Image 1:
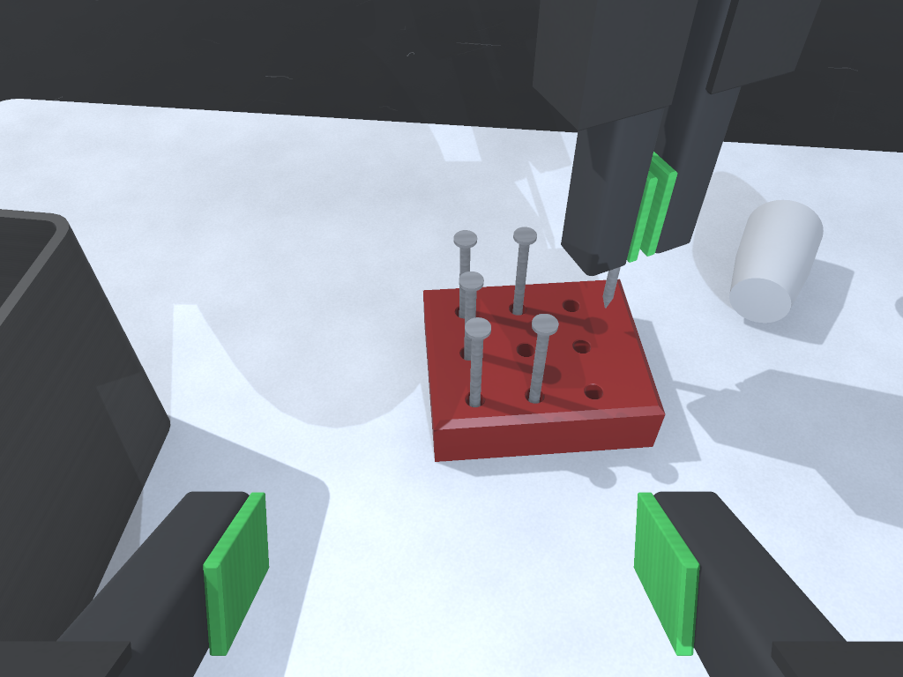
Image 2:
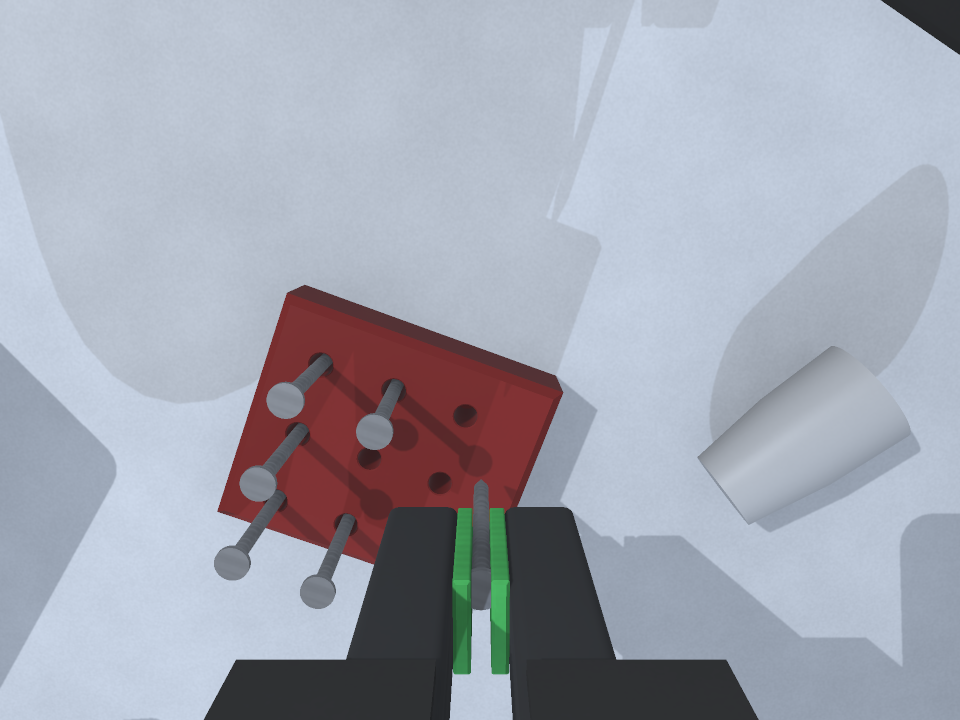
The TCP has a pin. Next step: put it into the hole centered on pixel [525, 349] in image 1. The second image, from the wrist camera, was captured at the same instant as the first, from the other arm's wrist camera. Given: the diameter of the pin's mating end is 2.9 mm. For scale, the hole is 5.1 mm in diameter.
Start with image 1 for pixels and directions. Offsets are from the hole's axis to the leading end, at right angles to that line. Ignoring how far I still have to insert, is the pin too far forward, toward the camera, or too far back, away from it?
It's too far back.
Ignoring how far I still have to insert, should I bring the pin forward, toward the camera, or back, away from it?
I should bring it forward.
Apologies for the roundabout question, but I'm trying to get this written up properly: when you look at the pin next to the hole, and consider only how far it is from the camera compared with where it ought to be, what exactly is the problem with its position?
It's too far from the camera
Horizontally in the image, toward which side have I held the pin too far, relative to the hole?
The right.
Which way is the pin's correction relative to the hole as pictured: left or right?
Left
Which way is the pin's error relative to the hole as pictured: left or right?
Right
